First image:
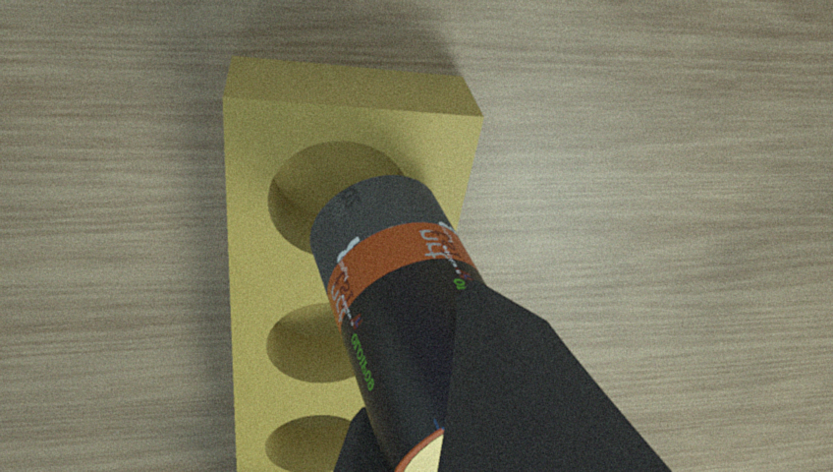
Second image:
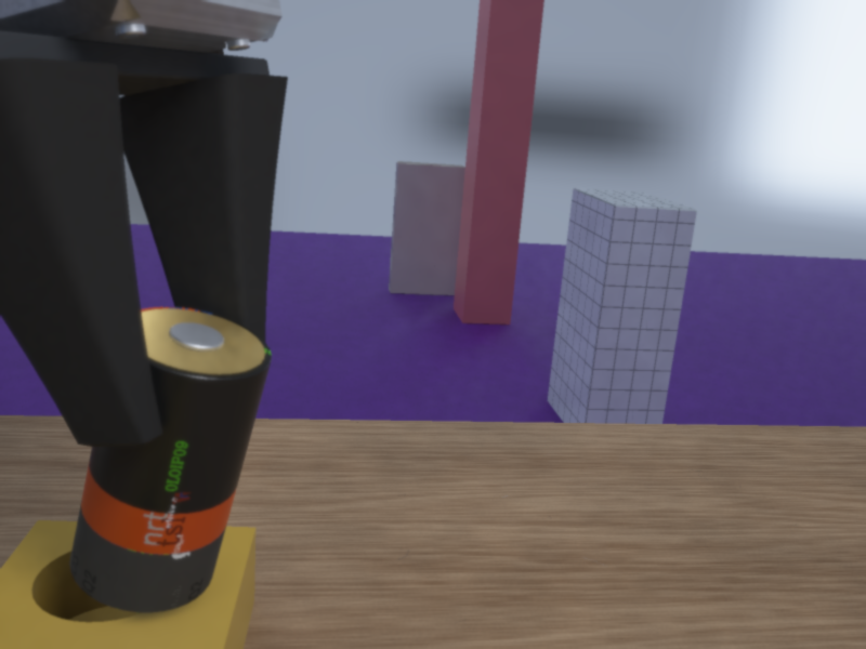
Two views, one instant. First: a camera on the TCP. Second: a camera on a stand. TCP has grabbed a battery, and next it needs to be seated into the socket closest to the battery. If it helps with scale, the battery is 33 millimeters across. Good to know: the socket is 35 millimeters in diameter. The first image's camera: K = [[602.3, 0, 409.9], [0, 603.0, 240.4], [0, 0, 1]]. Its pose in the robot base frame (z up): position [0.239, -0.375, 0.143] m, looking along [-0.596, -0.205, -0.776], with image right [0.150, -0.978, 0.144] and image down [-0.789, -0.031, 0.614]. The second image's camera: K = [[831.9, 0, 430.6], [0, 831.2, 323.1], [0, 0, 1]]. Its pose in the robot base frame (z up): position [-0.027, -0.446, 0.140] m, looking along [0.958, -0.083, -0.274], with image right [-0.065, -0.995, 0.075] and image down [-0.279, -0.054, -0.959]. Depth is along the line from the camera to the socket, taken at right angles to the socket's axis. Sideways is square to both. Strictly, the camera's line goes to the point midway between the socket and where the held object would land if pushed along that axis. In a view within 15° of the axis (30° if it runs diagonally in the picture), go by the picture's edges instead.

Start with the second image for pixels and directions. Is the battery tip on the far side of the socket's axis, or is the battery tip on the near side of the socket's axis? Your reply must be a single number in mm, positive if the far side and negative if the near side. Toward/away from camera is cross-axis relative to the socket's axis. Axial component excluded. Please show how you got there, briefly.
The second image: tip at [143, 564], socket at [111, 577]
The first image: tip at [375, 227], socket at [339, 203]
Let g be the gap along the axis, d the offset away from the second image's camera, and s the offset to the right in the second image
s ≈ 7.5 mm
In the second image it looks 2.1 mm out along the axis: 0.85 g + 0.53 d - 0.01 s = 2.1
In the first image it looks 6.6 mm out along the axis: 0.57 g - 0.82 d - 0.11 s = 6.6
Solving: g = 5.7 mm, d = -5.1 mm
Answer: -5.1
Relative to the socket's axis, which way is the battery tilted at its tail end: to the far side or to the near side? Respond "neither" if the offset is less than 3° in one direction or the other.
near side
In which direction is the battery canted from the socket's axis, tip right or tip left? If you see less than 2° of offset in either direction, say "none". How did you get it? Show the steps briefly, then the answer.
Tip at [143, 564]
50 mm back along its center line: [185, 383]
If it were straight, that would be at [139, 367]
The difference has a component of 44.5 px right
At about 4.75 px/mm, that's 44.5 / 4.75 = 9.4 mm
Its tail end leans asin(9.4 / 50) = 11° that way, so its tip points left
Answer: left
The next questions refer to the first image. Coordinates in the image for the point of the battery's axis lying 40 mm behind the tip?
[435, 359]
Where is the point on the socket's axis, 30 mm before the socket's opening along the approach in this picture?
[347, 284]
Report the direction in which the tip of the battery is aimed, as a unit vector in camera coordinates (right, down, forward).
[-0.34, -0.68, 0.65]
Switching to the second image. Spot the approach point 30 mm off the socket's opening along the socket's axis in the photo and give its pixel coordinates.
[107, 465]
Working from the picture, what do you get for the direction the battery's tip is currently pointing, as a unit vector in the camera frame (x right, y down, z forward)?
[-0.30, 0.89, 0.34]
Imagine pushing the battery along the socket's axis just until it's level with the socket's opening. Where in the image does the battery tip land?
[144, 585]
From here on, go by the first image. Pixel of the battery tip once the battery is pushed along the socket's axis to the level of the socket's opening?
[373, 214]
